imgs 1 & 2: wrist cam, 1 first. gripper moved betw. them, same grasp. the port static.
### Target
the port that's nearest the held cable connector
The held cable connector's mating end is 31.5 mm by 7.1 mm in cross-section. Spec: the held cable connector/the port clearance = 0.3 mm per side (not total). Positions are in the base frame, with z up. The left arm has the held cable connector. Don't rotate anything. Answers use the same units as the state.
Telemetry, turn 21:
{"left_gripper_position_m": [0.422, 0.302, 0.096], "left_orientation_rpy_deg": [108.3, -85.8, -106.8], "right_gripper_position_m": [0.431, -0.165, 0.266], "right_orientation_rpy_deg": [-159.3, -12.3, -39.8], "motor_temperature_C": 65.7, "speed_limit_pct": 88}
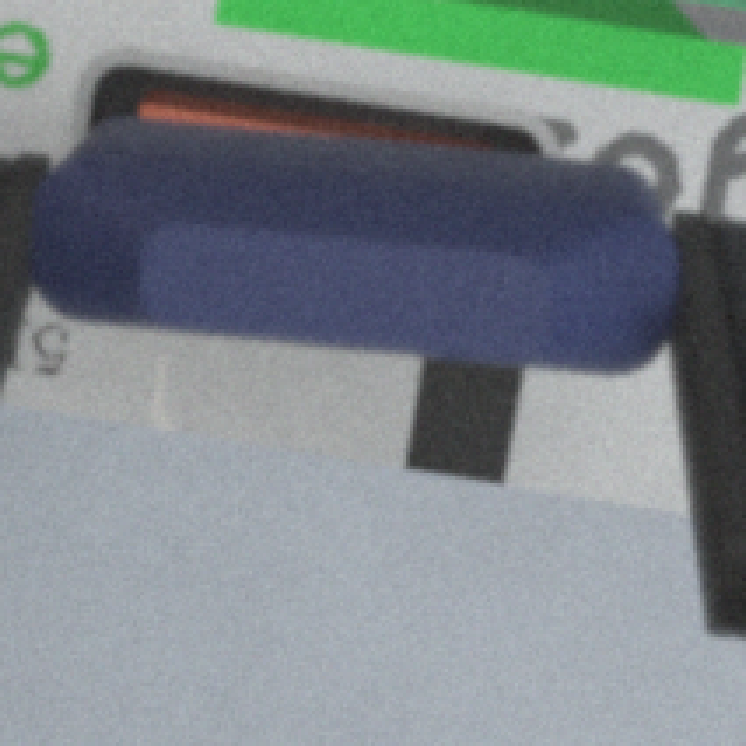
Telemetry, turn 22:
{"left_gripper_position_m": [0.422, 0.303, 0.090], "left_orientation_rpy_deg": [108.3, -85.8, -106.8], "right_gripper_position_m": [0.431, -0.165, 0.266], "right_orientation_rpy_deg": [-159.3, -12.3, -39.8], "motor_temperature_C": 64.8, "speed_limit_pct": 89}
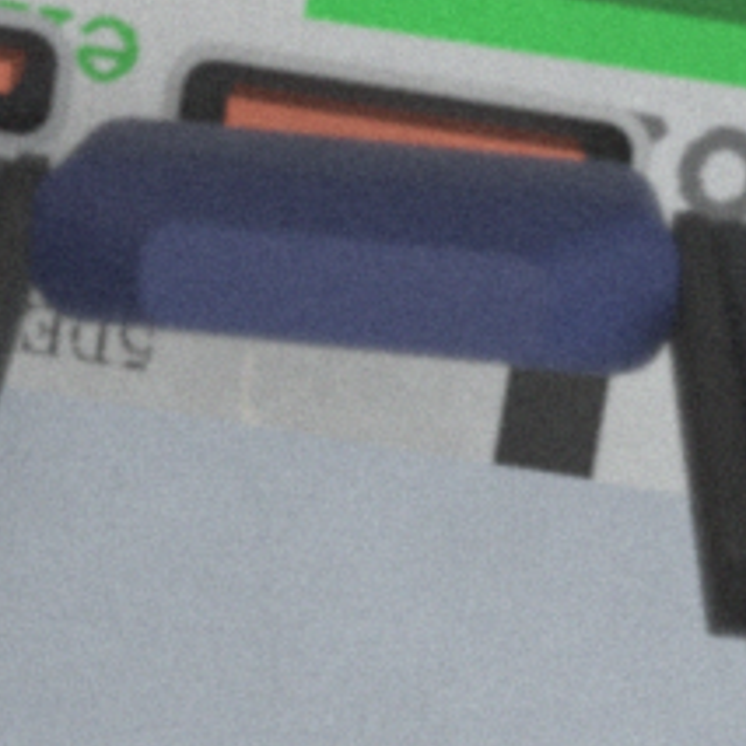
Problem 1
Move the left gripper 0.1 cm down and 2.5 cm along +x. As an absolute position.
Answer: [0.447, 0.303, 0.089]
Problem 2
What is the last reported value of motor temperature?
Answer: 64.8 C
